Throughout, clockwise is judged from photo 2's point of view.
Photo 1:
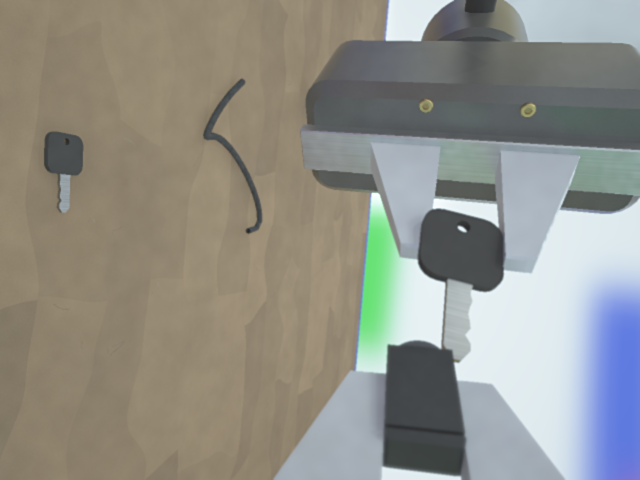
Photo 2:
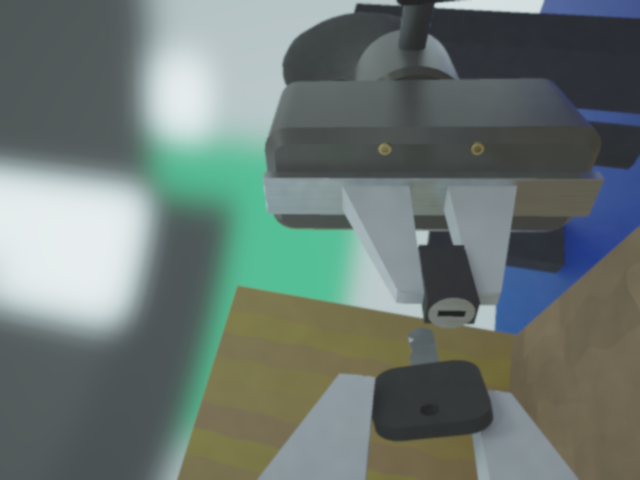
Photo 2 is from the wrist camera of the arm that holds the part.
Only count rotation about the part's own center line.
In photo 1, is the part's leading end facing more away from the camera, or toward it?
Toward
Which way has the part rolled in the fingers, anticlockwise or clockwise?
Anticlockwise
